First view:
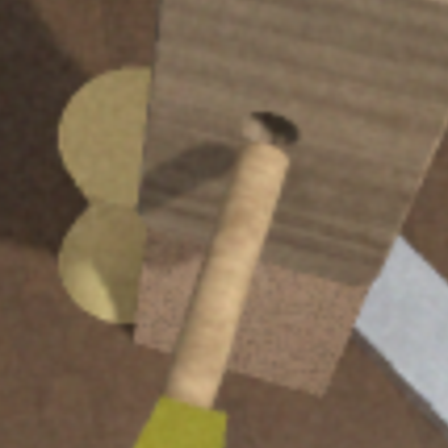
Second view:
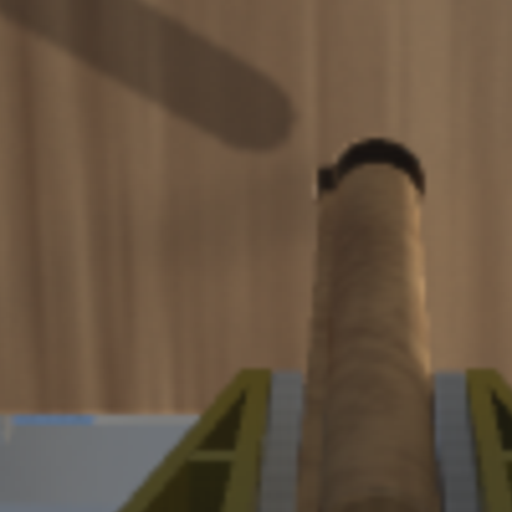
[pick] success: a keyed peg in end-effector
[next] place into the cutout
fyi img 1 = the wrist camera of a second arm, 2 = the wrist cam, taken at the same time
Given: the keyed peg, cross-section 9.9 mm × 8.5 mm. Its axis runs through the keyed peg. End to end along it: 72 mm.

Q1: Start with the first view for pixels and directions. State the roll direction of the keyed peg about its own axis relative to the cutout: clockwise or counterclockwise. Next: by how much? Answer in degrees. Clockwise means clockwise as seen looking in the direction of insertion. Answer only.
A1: 0 deg
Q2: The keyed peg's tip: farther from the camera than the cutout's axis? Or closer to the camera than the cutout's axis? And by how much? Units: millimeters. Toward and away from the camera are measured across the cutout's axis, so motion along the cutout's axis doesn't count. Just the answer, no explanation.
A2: 0 mm
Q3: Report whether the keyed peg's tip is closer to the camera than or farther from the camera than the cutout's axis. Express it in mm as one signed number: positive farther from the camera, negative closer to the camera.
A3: 0
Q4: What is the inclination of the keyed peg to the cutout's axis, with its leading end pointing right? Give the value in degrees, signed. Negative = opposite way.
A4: 0
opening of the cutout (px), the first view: (269, 129)
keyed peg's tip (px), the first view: (263, 155)
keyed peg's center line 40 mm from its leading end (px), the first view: (196, 366)
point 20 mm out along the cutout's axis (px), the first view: (237, 231)
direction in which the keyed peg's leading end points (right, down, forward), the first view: [0.31, -0.90, 0.30]
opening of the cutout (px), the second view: (375, 183)
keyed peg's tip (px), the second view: (376, 201)
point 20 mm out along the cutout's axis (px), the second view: (376, 250)
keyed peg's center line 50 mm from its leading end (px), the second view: (377, 409)
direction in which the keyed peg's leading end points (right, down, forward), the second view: [0.00, -0.29, 0.96]
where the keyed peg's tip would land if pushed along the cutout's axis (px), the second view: (376, 186)
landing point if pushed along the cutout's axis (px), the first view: (271, 130)
